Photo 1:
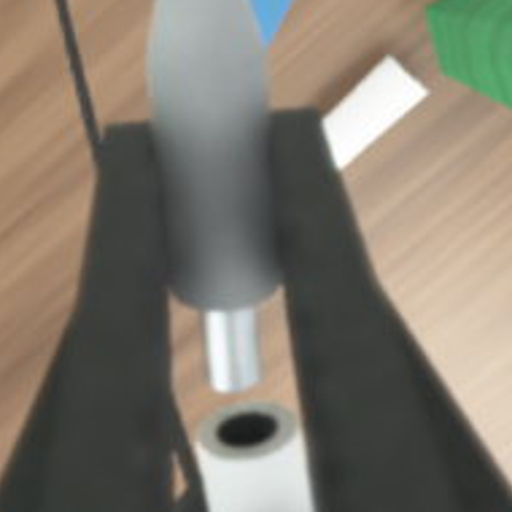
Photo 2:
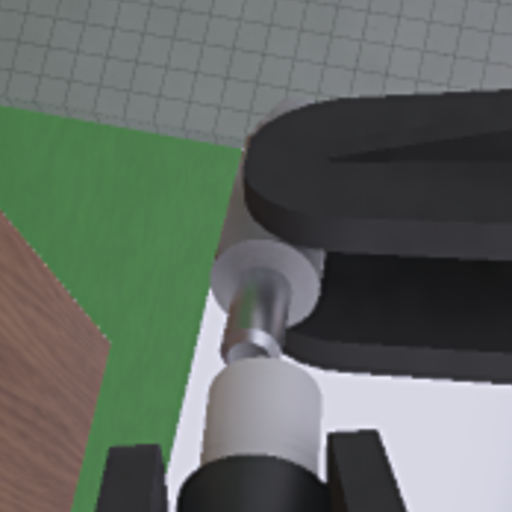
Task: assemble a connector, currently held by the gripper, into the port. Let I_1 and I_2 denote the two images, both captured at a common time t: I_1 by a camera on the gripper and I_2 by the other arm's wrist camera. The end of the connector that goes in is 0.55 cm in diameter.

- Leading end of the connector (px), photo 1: [233, 381]
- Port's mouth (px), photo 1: [247, 429]
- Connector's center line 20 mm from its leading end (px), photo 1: [217, 196]
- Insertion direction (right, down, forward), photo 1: [0.16, 0.92, 0.35]
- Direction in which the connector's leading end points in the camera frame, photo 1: [0.08, 0.91, 0.41]
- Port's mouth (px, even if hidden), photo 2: [265, 399]
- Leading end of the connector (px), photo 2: [249, 359]
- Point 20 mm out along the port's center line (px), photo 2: [277, 251]
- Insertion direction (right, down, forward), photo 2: [-0.06, 0.73, -0.68]
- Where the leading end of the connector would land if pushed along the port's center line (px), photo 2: [245, 395]
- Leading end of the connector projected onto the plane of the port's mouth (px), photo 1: [240, 421]
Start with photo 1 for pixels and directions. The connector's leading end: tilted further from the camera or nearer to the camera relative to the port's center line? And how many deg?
Further, 4°
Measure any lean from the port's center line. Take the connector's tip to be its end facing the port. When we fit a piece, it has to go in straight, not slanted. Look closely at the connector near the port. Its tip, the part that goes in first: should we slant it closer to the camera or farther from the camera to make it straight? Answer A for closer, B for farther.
A
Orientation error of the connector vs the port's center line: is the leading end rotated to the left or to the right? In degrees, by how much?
Left, 4°
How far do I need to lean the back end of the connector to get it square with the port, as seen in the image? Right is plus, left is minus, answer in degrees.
-4°
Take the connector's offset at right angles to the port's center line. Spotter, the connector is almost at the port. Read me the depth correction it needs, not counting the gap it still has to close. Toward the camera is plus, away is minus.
+1.7 mm
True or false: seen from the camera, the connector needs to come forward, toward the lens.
True
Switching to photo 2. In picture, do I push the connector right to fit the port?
Yes
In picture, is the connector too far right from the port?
No
